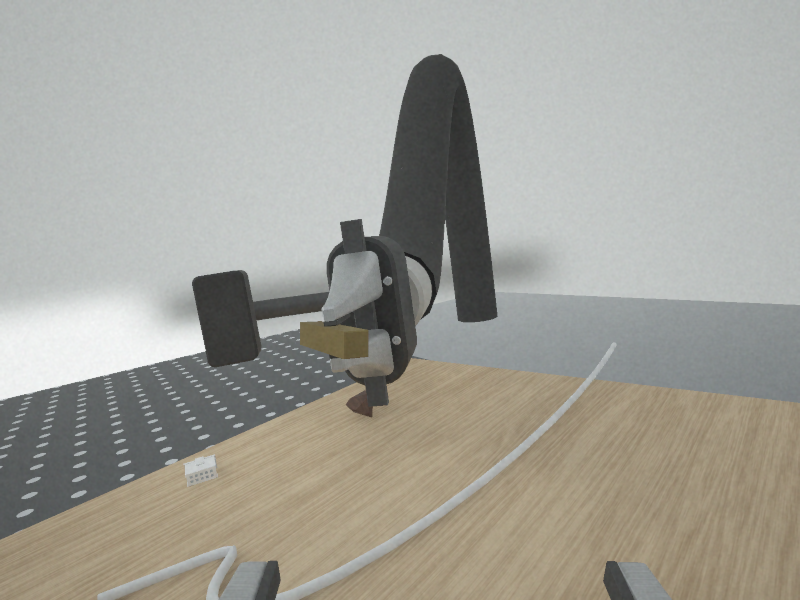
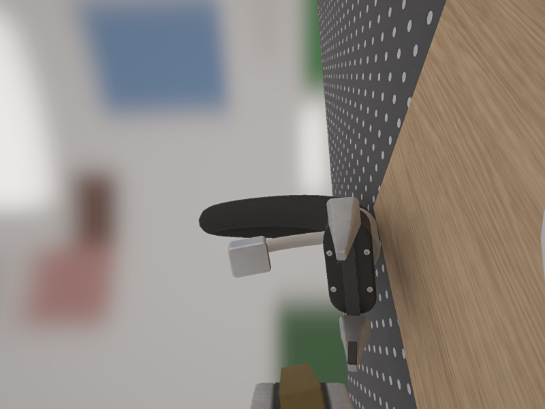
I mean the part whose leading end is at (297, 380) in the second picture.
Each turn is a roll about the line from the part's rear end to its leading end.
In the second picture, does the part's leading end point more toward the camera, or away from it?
away

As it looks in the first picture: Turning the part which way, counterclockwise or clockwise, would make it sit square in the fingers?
counterclockwise

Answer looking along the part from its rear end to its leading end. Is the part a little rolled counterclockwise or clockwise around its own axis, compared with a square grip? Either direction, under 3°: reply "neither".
counterclockwise

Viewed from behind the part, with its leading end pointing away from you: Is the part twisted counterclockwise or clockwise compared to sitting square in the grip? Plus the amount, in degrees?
counterclockwise, 10°

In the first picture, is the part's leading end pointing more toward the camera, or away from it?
toward
